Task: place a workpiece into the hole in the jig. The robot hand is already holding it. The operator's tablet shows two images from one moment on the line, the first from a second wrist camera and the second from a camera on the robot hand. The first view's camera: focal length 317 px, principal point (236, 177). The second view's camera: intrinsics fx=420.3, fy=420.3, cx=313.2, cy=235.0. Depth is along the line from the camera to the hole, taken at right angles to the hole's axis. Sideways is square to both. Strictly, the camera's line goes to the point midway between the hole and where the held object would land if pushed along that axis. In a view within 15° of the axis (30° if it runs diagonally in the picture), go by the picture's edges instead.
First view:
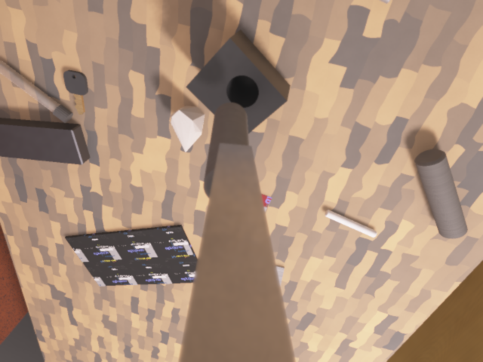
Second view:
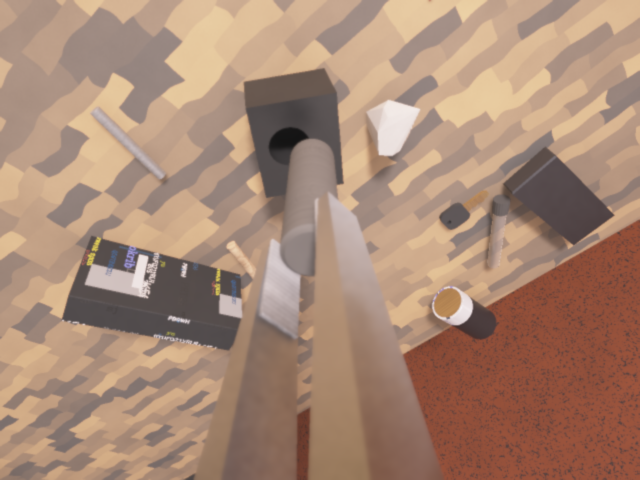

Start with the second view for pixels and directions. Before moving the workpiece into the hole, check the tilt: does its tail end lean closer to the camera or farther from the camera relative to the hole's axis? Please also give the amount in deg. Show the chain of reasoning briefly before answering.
Tip at (312, 158)
50 mm back along its center line: (311, 204)
If it were straight, that would be at (329, 215)
The difference has a component of 14.2 px closer to the camera
At about 1.84 px/mm, that's 14.2 / 1.84 = 7.7 mm
Its tail end leans asin(7.7 / 50) = 9° that way, so its tip points farther from the camera
Final answer: 9° closer
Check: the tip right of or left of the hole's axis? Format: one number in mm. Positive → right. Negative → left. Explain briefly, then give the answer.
Tip at (312, 158), hole at (289, 146)
Gap along the axis ≈ 24.9 mm
Pushed straight in, it lands at (305, 136)
Its miss has a component of 17.9 px right
Scale that way ≈ 1.75 px/mm
Offset = 17.9 / 1.75 = 10.2 mm
Final answer: 10.2
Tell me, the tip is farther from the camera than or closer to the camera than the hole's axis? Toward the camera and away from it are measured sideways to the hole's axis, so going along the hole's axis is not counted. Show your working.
The second view: tip at (312, 158), hole at (289, 146)
The first view: tip at (230, 117), hole at (242, 92)
Let g be the gap along the axis, d the offset away from the second view's camera, and s the offset to the right in the second view
s ≈ 10.2 mm
In the second view it looks 8.4 mm out along the axis: 0.48 g + 0.88 d - 0.04 s = 8.4
In the first view it looks 1.8 mm across the axis (right is positive): -0.99 d - 0.16 s = 1.8
Solving: g = 24.7 mm, d = -3.5 mm
Final answer: Closer
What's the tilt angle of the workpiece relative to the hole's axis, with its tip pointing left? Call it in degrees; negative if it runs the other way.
-7
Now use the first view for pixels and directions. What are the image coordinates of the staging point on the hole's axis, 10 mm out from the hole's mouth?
(239, 96)
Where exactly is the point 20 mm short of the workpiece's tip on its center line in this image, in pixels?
(230, 129)
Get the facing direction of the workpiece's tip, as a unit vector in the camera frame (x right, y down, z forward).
[0.00, -0.54, 0.84]
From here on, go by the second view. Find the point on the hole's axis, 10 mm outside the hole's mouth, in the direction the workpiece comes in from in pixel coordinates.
(291, 155)
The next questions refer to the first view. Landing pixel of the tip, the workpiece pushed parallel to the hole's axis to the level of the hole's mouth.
(237, 105)
